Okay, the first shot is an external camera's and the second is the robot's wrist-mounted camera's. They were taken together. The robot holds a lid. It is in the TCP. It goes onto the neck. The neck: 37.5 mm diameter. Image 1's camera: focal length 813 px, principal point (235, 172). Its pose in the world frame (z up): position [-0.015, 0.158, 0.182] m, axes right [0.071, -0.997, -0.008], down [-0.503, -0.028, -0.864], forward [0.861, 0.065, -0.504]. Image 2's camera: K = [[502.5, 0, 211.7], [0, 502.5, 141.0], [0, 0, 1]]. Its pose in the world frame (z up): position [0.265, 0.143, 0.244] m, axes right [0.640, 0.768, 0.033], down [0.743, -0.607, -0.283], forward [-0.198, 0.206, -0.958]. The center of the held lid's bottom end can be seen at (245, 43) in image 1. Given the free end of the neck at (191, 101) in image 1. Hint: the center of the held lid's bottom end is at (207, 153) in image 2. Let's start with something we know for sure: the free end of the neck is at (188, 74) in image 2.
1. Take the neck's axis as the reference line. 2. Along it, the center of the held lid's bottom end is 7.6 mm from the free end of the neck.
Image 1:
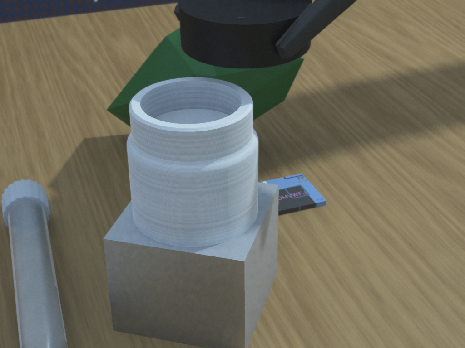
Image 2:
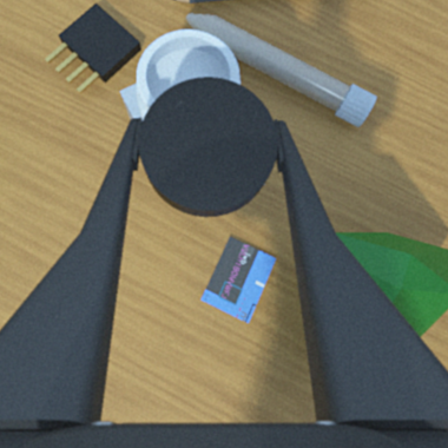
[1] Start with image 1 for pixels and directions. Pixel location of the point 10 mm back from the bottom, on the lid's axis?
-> (245, 14)
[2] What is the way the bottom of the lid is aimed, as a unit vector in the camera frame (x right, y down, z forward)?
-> [0.01, 0.86, 0.50]
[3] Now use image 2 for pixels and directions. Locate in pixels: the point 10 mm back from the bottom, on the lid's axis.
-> (208, 144)
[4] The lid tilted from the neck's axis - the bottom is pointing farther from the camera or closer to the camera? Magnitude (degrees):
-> 0°
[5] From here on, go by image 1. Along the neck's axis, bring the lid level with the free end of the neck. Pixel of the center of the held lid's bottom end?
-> (245, 65)
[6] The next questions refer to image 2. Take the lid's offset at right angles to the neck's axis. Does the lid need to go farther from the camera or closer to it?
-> Farther from the camera, by 31.4 mm.
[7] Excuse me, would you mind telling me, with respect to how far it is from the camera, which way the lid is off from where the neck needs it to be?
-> Too near the camera
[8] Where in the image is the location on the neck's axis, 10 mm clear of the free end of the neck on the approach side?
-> (187, 62)
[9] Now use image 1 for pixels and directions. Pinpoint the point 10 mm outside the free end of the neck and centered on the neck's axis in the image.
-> (189, 70)
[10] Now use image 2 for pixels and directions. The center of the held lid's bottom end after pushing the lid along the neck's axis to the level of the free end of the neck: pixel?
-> (206, 159)
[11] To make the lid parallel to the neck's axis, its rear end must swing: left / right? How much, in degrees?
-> 0°
